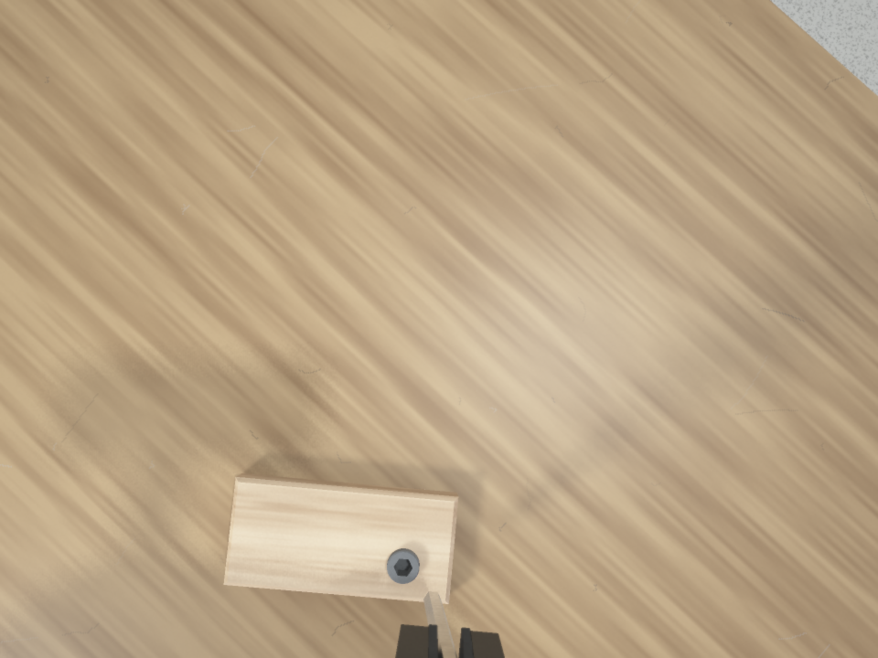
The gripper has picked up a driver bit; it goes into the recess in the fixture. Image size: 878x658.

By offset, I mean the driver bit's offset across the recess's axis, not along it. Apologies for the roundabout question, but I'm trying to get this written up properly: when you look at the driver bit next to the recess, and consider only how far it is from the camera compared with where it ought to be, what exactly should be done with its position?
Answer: Move it closer to the camera
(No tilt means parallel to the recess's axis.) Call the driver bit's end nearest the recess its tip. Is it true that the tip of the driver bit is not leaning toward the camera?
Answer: Yes
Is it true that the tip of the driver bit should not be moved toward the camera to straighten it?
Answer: No
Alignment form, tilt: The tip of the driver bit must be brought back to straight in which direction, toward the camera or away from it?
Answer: The tip must be brought back 5° toward the camera.
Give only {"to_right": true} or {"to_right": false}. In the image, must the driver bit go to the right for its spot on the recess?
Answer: {"to_right": false}
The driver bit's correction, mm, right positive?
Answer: -9.2 mm
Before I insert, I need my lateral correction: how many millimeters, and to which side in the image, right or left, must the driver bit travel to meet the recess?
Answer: 9.2 mm, left
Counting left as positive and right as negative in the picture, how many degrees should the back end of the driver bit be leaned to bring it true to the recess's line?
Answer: 2°
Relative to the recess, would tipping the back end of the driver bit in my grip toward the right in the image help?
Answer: No
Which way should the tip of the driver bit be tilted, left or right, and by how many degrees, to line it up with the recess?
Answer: Right, 2 degrees
